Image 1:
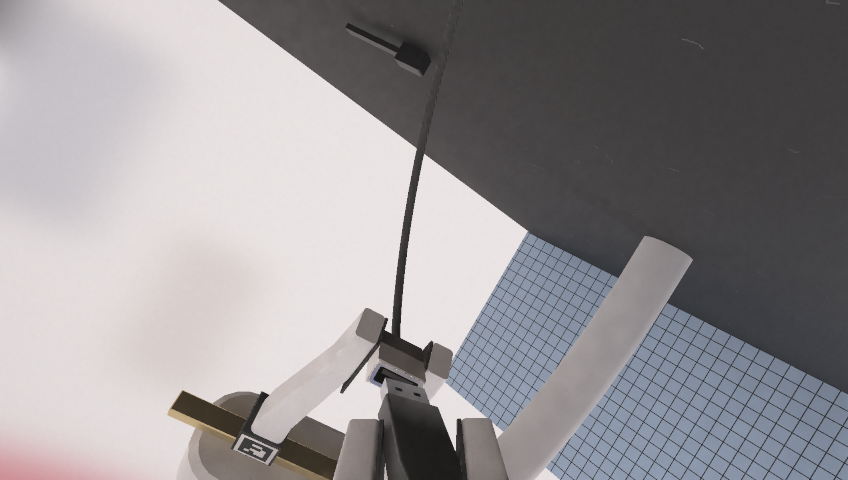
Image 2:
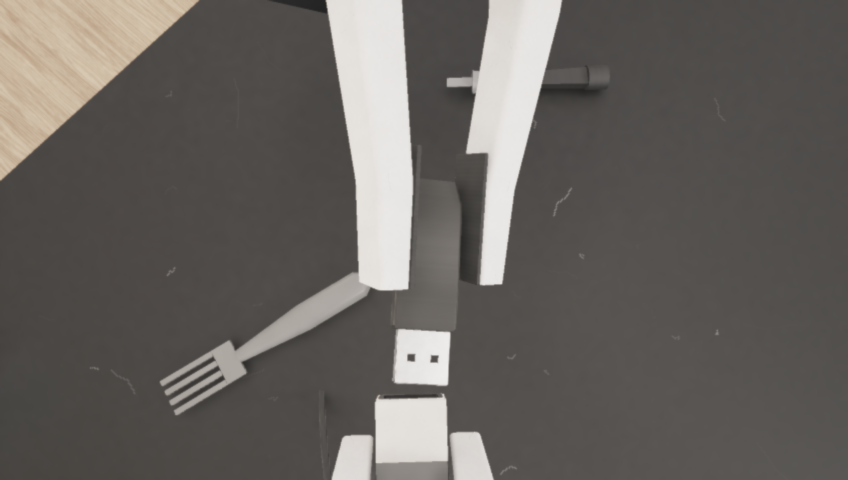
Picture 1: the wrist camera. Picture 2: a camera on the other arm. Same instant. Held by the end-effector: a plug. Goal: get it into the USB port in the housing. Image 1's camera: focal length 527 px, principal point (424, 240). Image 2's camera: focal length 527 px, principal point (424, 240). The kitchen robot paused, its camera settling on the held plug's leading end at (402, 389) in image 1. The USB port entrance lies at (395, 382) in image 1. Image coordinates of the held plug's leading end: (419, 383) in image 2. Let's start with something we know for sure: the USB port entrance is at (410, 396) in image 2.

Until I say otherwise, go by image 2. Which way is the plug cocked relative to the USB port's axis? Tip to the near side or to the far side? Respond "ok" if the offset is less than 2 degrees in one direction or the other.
near side

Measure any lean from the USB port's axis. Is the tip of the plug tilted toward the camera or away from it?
toward

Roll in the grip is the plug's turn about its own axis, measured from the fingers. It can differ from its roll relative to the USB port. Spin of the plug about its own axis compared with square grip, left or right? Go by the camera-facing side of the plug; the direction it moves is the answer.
left

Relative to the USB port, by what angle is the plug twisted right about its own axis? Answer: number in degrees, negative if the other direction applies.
8

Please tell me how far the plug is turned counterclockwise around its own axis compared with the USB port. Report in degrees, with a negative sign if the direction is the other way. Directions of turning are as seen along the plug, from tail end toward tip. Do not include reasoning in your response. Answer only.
8

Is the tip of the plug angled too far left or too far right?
Too far left

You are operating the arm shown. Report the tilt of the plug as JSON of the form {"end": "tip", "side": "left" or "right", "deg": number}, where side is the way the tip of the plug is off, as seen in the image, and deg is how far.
{"end": "tip", "side": "left", "deg": 5}

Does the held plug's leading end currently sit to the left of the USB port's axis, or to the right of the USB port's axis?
right

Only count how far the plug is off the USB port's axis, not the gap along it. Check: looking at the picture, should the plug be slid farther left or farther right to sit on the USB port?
Farther left
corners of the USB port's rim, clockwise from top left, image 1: (380, 365), (418, 384), (410, 398), (372, 379)
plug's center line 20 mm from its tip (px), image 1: (412, 427)
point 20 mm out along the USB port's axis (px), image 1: (396, 419)
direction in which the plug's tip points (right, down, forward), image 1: [-0.16, -0.18, 0.97]
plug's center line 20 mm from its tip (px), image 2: (425, 295)
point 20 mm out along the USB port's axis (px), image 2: (409, 307)
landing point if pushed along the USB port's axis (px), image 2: (420, 396)
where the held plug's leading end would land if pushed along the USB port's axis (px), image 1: (402, 385)
